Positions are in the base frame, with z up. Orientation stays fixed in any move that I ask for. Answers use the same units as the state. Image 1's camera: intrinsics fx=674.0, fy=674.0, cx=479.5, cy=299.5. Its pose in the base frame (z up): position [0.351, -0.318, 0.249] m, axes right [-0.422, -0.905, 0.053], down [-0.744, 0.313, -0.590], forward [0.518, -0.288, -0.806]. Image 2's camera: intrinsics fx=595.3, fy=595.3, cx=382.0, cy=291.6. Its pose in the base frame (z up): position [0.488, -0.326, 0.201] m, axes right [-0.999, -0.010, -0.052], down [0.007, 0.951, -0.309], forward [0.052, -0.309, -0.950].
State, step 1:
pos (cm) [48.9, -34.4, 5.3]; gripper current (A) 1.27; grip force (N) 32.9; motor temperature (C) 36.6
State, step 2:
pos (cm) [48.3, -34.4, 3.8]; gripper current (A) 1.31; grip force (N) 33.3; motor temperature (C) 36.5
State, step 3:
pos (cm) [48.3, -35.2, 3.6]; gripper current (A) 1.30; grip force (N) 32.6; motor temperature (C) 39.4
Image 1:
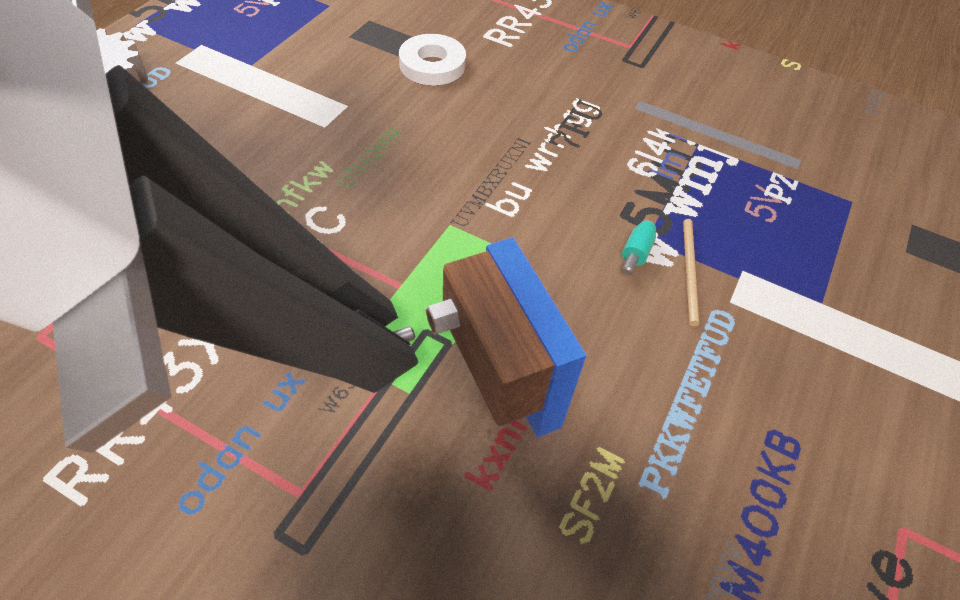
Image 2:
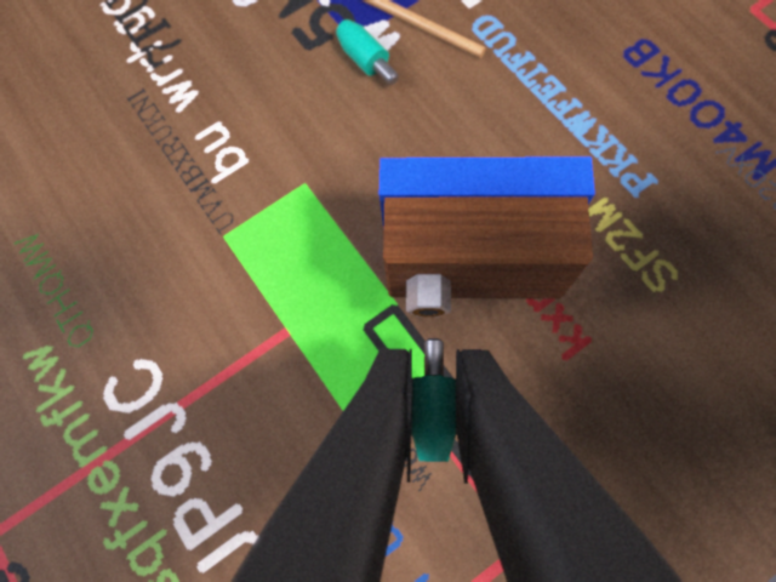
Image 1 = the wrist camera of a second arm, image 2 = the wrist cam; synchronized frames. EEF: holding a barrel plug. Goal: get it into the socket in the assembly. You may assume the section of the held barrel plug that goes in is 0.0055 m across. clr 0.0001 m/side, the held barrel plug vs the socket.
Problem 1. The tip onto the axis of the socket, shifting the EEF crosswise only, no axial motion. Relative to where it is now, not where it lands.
[0.2, 0.0, 0.1]
